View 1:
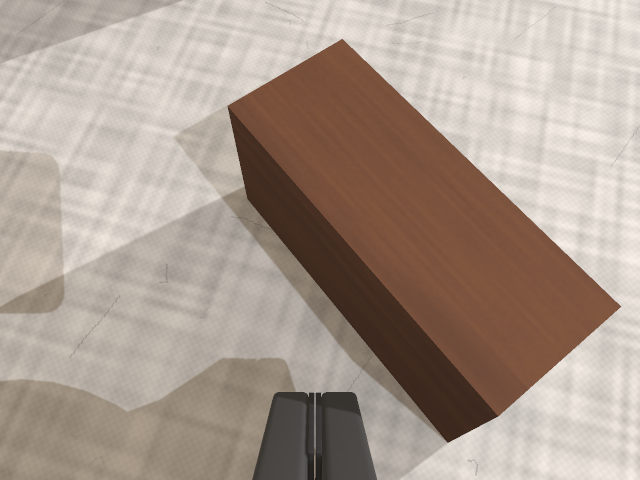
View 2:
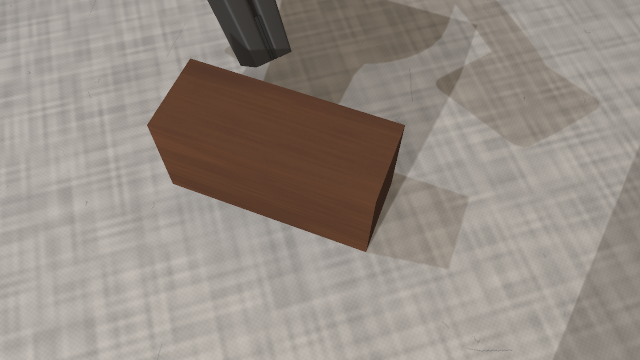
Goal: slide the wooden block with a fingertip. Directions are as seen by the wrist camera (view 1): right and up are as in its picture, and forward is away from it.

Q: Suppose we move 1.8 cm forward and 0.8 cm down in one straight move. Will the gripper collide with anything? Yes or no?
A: Yes

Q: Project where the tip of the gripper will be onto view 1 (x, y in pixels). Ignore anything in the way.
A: (314, 456)

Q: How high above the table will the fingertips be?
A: -0.1 cm

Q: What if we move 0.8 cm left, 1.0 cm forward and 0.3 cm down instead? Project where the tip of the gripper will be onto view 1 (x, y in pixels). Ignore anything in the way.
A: (275, 445)

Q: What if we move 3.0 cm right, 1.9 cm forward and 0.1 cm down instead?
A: (451, 418)

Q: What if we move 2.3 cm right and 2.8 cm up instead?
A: (439, 296)
